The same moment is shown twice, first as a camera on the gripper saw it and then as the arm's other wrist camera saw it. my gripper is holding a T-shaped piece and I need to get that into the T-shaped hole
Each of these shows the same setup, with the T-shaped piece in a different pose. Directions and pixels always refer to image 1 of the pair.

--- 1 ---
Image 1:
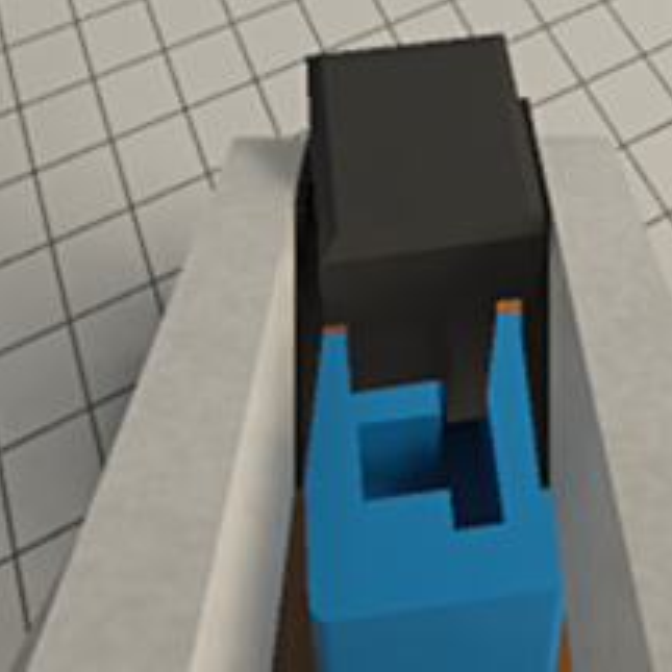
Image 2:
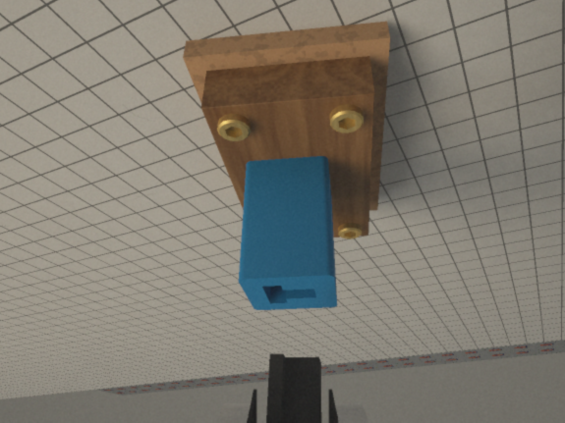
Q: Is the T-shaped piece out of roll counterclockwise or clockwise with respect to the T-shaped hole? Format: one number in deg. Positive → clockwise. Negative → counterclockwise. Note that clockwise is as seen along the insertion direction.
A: -2
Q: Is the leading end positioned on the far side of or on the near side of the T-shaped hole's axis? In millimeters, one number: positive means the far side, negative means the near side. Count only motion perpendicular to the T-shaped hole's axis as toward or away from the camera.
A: 1.2
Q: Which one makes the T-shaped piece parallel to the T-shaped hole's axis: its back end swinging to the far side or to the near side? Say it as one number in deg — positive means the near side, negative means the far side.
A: -1
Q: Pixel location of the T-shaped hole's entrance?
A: [427, 453]
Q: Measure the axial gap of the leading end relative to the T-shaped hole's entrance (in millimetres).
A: 12.9 mm

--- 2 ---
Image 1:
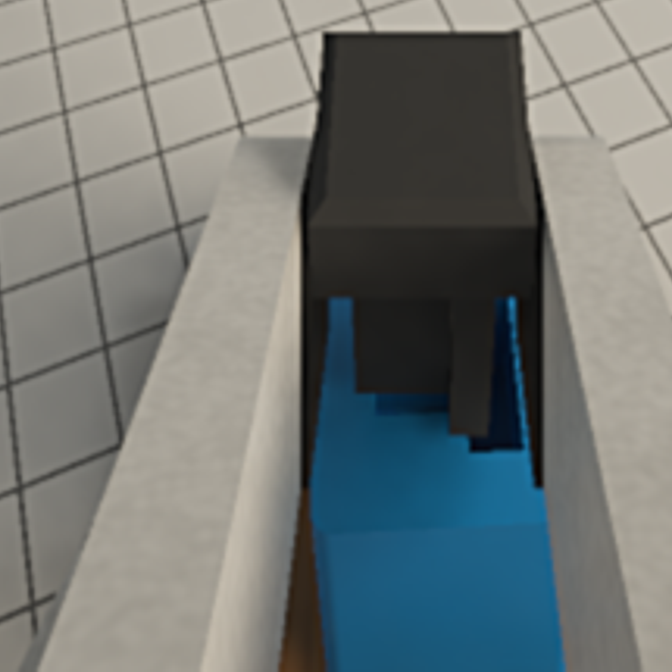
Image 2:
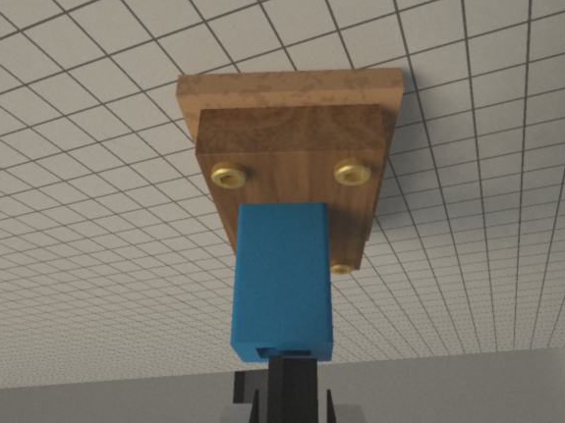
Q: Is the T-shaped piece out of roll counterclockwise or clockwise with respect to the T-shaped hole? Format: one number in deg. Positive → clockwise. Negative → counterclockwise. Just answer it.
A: 3
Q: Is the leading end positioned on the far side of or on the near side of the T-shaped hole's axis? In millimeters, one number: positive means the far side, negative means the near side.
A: -0.1
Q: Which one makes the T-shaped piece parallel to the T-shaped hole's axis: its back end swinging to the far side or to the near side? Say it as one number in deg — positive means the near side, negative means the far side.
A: 0
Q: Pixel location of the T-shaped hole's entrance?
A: [444, 373]
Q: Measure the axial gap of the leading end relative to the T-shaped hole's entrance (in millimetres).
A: 1.3 mm

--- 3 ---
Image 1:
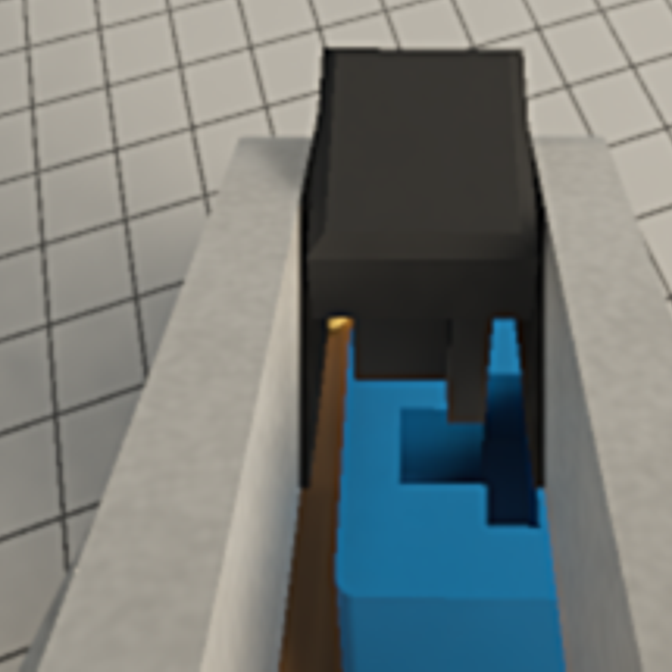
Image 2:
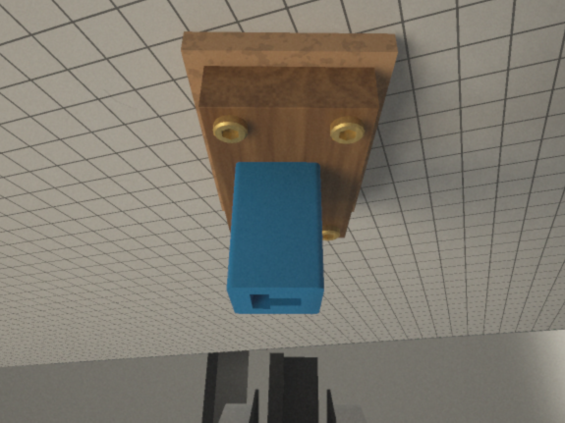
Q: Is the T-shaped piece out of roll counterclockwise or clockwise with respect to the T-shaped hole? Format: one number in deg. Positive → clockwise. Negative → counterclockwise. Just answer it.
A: -1
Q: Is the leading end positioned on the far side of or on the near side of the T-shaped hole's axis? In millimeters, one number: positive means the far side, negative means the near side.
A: 1.0
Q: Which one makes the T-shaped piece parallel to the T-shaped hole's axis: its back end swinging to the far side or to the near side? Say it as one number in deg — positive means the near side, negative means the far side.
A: -6
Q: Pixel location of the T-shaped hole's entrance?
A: [467, 446]
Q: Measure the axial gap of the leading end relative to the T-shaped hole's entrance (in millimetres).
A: 11.2 mm

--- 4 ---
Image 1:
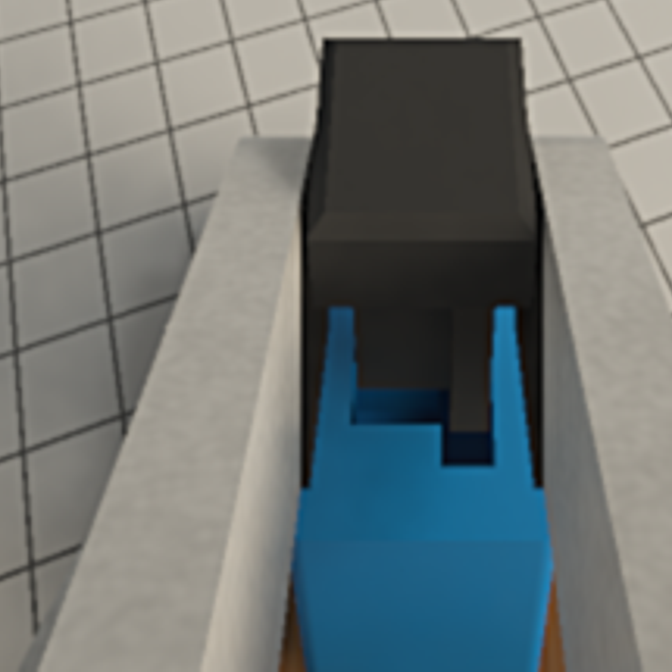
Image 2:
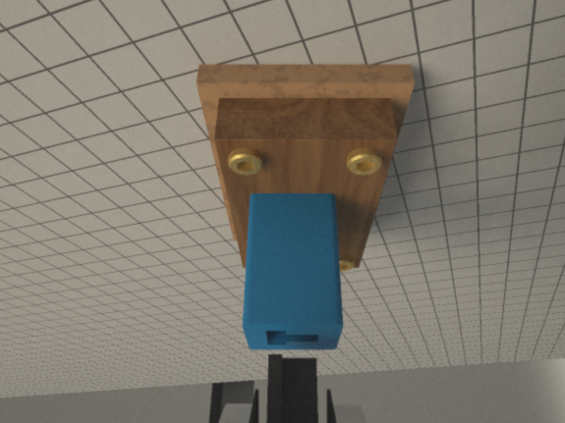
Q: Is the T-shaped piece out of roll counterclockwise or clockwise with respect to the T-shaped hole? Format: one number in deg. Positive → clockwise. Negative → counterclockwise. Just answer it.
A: 0
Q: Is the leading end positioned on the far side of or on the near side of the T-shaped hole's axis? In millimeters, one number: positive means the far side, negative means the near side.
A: 0.0
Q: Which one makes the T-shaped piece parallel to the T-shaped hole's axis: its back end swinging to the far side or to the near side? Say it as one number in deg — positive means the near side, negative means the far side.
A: 0
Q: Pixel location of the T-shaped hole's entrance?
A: [421, 386]
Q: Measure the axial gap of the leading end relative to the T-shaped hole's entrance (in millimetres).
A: 4.2 mm
